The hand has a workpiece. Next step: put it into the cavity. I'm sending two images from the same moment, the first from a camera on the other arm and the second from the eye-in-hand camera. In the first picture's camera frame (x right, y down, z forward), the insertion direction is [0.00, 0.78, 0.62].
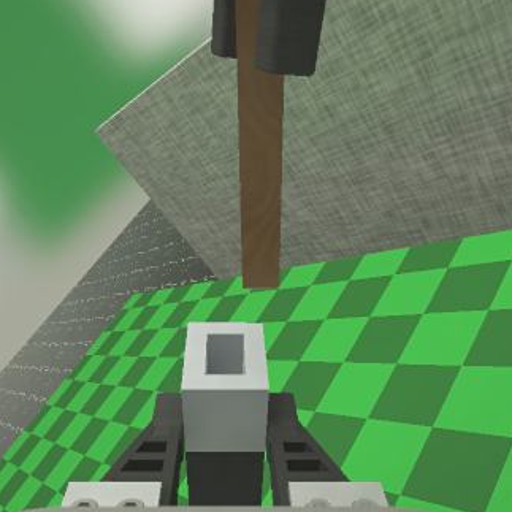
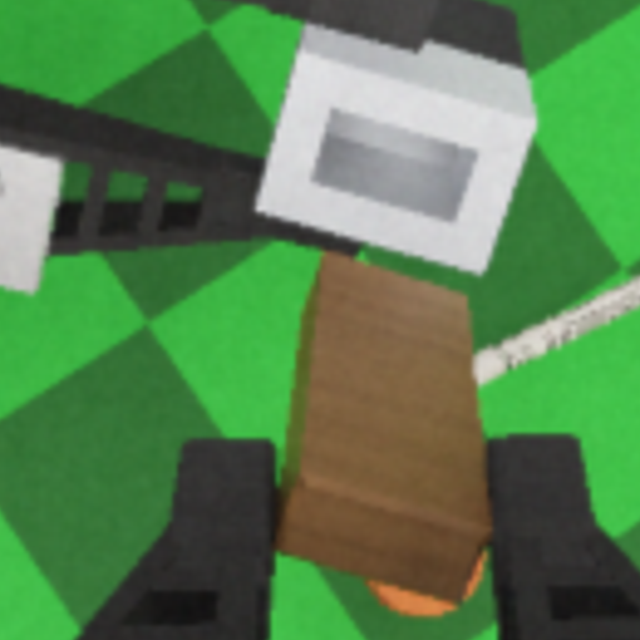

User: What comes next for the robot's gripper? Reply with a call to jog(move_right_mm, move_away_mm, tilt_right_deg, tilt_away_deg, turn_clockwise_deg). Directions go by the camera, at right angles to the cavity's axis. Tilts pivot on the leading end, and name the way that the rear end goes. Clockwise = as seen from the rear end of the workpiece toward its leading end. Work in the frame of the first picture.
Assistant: jog(-7.4, -1.7, 3, 0, -2)
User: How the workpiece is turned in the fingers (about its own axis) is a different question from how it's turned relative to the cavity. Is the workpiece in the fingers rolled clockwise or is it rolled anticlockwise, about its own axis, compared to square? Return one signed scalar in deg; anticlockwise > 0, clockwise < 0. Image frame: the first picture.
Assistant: -19.5
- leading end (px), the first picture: (260, 273)
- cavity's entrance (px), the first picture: (225, 353)
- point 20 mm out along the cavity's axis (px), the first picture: (225, 275)
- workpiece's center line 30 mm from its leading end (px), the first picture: (260, 119)
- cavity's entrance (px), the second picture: (394, 166)
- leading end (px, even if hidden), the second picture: (384, 302)
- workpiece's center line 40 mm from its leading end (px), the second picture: (382, 487)
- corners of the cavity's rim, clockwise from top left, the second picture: (330, 106), (480, 150), (455, 224), (309, 182)
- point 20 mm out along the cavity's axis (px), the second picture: (391, 234)
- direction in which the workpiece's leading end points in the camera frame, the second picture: [0.00, -0.45, 0.89]
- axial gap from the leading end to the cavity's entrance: 0.0197 m
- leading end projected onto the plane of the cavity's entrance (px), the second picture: (387, 230)
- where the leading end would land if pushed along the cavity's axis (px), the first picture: (256, 349)
